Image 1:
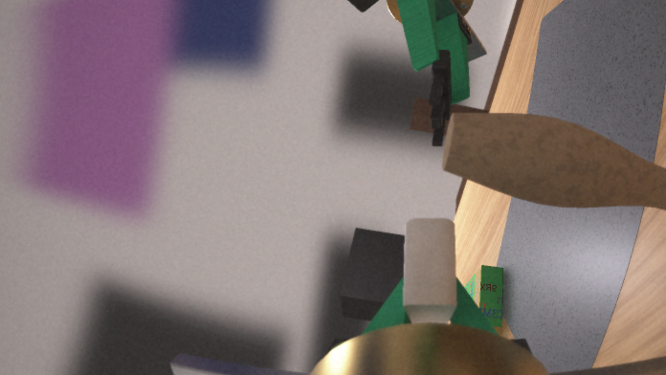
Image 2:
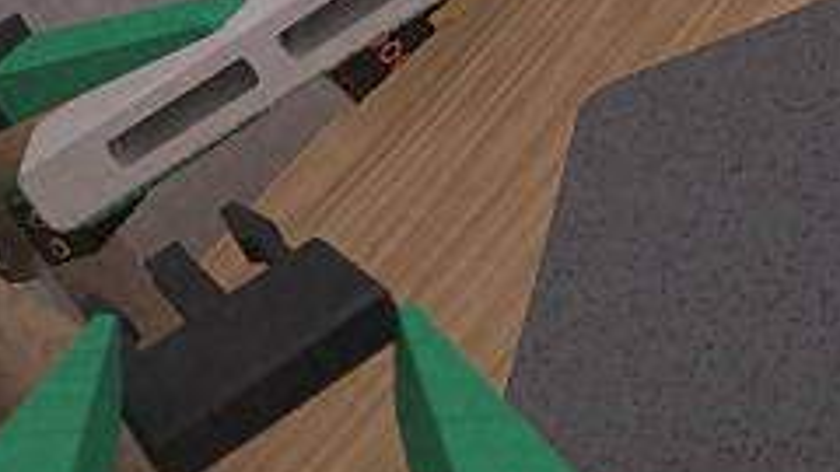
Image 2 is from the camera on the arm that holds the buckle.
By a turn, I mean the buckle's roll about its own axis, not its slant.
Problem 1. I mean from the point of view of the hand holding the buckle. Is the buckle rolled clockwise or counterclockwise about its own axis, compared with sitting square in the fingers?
Counterclockwise
